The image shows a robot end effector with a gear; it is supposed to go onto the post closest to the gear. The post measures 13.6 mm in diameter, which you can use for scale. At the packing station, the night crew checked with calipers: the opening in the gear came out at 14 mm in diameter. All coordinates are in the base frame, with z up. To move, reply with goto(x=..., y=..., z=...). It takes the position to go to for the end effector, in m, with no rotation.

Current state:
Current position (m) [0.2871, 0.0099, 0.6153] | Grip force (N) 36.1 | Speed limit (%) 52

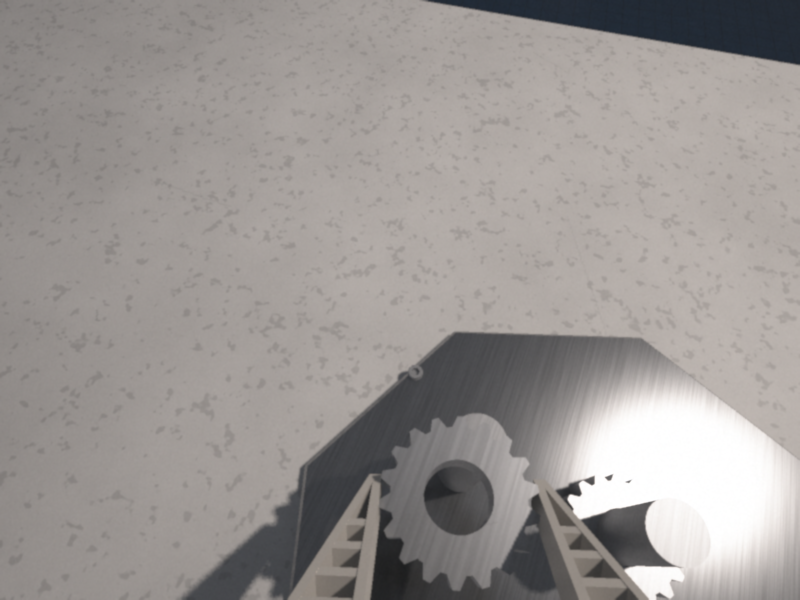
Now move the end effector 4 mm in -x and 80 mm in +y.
goto(x=0.2831, y=0.0899, z=0.6153)
